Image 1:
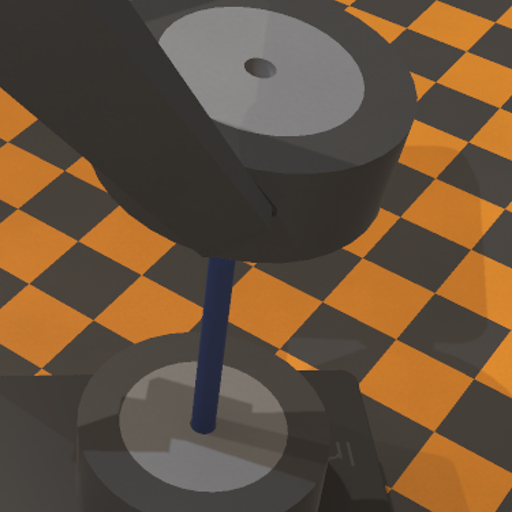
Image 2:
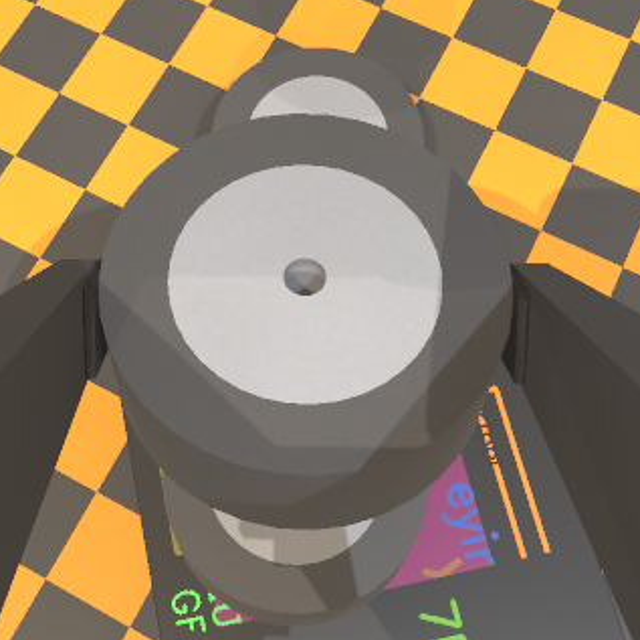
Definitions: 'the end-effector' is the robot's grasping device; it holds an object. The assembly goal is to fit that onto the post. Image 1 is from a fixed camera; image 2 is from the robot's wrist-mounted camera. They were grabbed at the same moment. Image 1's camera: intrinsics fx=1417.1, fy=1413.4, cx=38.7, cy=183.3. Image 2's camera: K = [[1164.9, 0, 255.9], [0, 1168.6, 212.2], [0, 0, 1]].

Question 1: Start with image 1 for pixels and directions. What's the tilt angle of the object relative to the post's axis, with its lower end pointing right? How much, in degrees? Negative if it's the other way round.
-7
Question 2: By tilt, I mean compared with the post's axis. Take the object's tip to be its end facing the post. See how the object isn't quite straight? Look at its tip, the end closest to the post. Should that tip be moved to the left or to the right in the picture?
Right
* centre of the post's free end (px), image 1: (222, 255)
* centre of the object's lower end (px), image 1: (234, 159)
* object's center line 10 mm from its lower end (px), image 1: (247, 115)
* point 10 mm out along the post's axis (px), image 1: (227, 215)
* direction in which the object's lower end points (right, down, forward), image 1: [-0.12, 0.74, 0.67]
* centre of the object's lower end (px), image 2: (301, 349)
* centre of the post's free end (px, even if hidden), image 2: (298, 399)
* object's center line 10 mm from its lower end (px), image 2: (303, 314)
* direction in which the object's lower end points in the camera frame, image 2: [0.01, 0.55, 0.84]
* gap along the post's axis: 22.9 mm
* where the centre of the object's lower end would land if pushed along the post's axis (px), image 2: (299, 398)
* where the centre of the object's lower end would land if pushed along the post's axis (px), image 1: (223, 256)
